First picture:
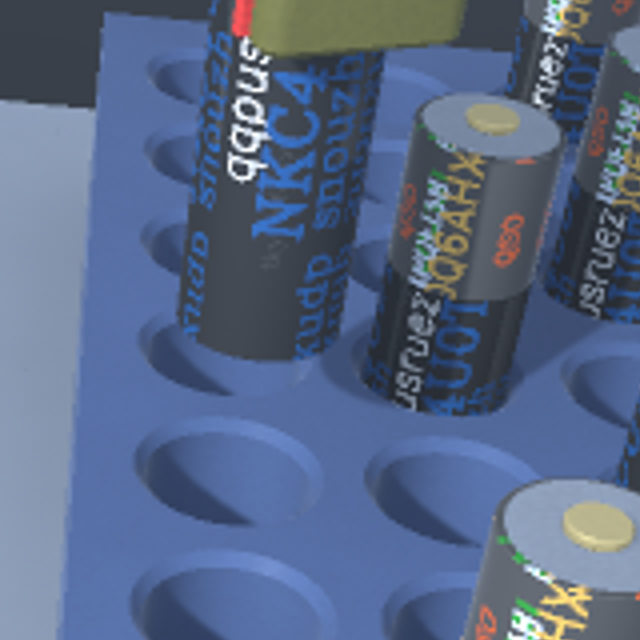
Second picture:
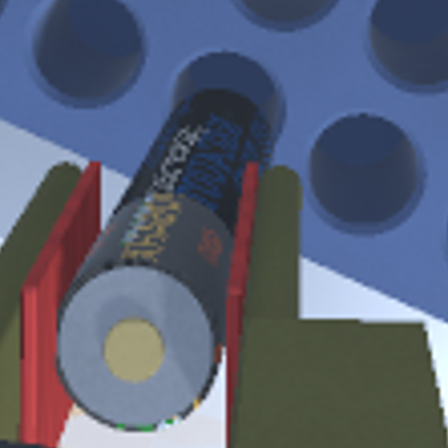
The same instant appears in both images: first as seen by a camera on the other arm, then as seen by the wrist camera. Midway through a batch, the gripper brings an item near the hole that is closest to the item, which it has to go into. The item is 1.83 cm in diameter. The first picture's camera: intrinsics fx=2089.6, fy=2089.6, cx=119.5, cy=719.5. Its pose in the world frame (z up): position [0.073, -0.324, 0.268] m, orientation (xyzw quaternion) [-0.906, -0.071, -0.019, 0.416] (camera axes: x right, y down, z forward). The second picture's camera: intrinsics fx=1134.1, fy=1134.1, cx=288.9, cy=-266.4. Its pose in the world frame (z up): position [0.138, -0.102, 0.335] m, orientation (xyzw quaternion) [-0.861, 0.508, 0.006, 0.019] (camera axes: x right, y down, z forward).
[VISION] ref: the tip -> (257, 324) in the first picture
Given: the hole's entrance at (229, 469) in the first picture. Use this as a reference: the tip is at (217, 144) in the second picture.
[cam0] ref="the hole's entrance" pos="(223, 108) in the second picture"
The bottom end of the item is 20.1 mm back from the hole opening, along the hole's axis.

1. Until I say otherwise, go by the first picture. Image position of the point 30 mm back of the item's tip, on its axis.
(294, 62)
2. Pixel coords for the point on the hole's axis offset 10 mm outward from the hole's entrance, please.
(240, 397)
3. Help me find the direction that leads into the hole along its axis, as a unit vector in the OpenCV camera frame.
[-0.09, 0.75, 0.65]
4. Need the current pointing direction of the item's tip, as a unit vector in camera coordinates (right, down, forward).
[-0.08, 0.78, 0.62]
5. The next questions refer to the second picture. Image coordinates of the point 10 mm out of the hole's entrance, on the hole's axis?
(218, 126)
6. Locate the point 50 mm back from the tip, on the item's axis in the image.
(161, 282)
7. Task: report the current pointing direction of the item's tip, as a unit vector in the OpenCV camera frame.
[0.07, 0.03, 1.00]
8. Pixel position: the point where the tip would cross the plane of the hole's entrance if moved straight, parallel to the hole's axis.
(228, 107)
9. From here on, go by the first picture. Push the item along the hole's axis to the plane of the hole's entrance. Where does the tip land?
(234, 473)
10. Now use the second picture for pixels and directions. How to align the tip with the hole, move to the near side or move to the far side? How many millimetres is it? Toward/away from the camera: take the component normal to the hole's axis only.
far side, 0.5 mm
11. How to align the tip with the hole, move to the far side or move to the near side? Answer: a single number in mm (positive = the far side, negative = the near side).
0.5
